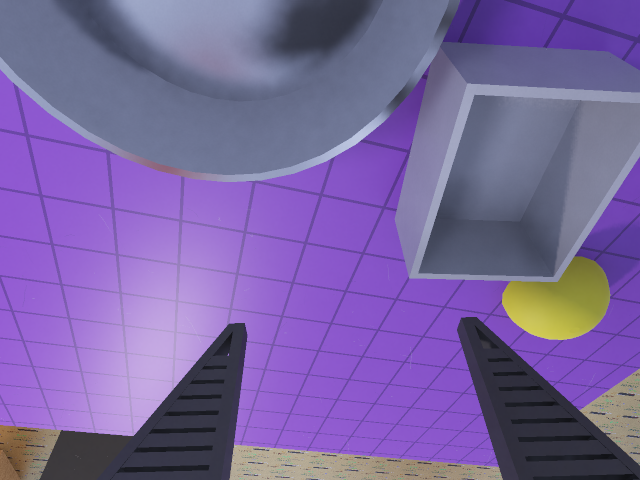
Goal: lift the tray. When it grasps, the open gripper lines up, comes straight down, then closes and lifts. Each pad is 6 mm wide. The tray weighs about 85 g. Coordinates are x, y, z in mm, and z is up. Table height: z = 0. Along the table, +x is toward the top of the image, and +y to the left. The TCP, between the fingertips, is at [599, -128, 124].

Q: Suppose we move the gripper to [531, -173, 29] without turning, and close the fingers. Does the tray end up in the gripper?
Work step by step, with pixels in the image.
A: Open fingertips: [354, 264] and [465, 262]
Their height above the table: 29 mm
Way in: clear.
Between the pads: nothing. They close 4 mm to the side of it.
Answer: No
